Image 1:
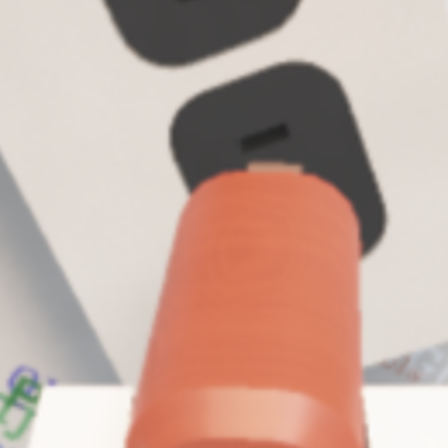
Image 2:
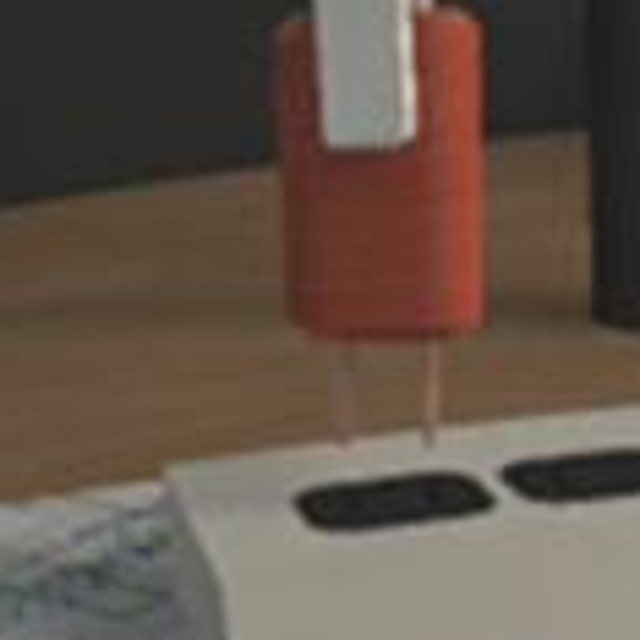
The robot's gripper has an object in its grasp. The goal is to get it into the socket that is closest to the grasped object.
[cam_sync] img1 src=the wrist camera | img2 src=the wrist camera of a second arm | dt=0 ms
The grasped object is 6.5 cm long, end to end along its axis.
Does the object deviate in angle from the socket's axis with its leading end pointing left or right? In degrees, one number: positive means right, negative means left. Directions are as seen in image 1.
+2.1
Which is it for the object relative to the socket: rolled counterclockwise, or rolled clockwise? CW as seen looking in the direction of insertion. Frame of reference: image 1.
clockwise
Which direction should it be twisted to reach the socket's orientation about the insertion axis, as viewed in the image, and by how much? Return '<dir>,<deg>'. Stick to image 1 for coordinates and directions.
counterclockwise,21.1
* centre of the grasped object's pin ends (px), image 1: (274, 217)
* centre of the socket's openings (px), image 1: (279, 182)
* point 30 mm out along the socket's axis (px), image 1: (279, 295)
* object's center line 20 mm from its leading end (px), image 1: (266, 293)
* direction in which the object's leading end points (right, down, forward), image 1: [0.06, -0.60, 0.80]
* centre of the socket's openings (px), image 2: (393, 500)
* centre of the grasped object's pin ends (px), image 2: (388, 440)
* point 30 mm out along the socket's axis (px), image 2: (383, 310)
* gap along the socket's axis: 9.5 mm
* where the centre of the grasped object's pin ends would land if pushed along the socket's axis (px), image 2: (391, 498)
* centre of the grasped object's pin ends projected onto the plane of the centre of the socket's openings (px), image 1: (274, 184)
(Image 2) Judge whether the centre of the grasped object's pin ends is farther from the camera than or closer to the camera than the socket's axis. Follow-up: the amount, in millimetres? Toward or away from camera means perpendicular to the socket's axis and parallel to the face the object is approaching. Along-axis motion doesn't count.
0.7 mm farther
